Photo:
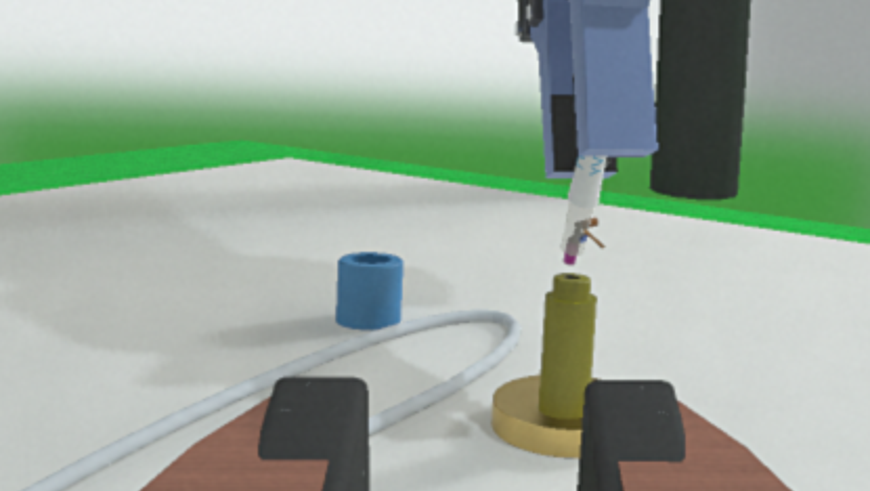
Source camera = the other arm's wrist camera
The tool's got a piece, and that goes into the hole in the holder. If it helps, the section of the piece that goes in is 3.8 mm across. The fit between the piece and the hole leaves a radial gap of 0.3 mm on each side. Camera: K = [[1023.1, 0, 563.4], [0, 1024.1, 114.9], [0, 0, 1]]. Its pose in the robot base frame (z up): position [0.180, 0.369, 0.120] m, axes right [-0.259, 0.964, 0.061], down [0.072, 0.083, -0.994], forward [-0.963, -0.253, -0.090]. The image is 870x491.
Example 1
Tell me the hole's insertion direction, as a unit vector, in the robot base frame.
[0.00, 0.00, -1.00]
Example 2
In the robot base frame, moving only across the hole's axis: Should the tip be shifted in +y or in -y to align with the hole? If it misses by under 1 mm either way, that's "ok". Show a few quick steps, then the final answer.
Move right ≈ 1.2 mm, along [-0.24, 0.97, 0.00]
Move away from the camera ≈ -3.9 mm, along [-0.97, -0.24, 0.00]
y: 1.2 × 0.97 + -3.9 × -0.24 = 2.1 mm
So: +y
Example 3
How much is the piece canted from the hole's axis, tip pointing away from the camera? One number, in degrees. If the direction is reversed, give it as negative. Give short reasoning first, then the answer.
If it were straight, the piece would be seen about 77° from end-on
It's seen about 56° from end-on
Its top leans 77 - 56 = 21° toward the camera, so its tip points away from the camera
So: 21
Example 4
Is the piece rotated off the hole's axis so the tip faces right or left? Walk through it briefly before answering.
Tip at x=569, y=261
30 mm back along its center line: x=588, y=173
If it were straight, that would be at x=575, y=159
The difference has a component of 13.9 px right
At about 3.54 px/mm, that's 13.9 / 3.54 = 3.9 mm
Its top leans asin(3.9 / 30) = 7° that way, so its tip points left
So: Left
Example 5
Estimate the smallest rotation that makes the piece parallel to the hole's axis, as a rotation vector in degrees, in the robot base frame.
[12, -18, 0]
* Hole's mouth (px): x=572, y=277
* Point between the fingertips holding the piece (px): x=598, y=164
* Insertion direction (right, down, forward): [-0.06, 0.99, 0.09]
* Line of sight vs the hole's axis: 76 degrees
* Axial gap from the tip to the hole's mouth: 3.5 mm
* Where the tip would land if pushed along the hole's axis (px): x=568, y=273
